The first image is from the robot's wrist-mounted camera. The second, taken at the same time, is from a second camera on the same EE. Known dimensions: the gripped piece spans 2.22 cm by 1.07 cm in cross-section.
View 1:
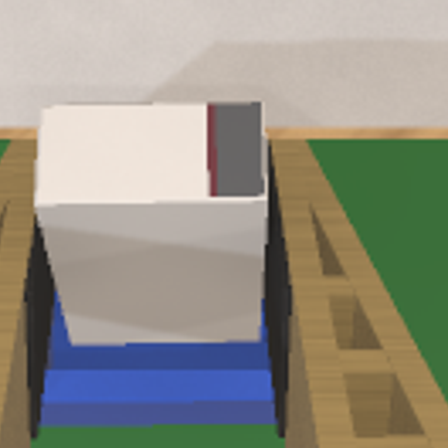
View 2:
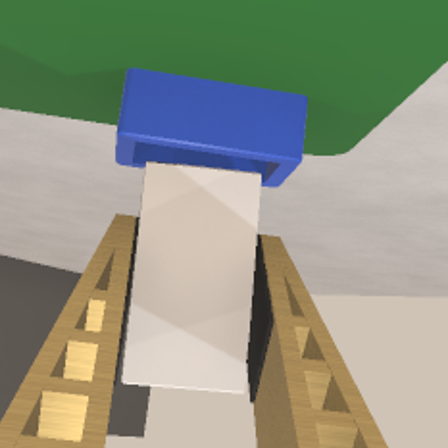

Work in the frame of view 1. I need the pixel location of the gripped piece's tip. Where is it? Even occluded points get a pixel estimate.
(165, 300)

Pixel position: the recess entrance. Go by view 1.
(163, 302)

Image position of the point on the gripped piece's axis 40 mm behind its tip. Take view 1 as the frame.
(151, 153)

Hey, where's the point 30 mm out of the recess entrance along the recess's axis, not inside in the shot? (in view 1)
(164, 216)

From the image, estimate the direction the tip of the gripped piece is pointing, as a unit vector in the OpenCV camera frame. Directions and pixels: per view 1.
[0.01, 0.54, 0.84]

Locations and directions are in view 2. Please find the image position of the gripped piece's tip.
(201, 171)

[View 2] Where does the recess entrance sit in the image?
(203, 163)

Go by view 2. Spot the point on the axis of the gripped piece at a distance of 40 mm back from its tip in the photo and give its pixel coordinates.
(181, 382)

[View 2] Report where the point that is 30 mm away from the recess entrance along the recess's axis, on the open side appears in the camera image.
(183, 317)

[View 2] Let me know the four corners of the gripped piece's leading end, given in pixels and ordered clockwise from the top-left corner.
(146, 160), (261, 172), (252, 181), (144, 169)

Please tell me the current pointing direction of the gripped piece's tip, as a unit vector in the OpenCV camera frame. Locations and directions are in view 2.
[0.09, -0.97, 0.23]

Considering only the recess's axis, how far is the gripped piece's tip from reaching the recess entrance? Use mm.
1.8 mm

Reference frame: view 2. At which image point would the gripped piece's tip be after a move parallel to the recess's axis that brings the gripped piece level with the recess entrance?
(202, 162)

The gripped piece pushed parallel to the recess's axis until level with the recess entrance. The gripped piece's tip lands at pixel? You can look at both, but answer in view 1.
(165, 304)

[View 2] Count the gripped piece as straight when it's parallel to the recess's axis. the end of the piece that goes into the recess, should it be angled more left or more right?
right

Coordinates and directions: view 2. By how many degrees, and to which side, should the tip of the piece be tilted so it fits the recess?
2° to the right

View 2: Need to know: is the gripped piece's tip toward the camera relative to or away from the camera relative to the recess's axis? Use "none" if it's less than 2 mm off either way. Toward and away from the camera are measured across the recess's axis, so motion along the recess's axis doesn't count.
none

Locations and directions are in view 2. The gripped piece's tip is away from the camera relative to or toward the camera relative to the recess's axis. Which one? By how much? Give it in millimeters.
toward, 0.3 mm

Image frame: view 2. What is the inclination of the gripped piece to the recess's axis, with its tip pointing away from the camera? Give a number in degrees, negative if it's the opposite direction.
-4

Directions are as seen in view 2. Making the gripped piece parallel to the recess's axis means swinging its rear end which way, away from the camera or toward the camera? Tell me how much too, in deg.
toward, 4°

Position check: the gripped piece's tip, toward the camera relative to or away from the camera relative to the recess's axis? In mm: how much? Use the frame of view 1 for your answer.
toward, 0.3 mm
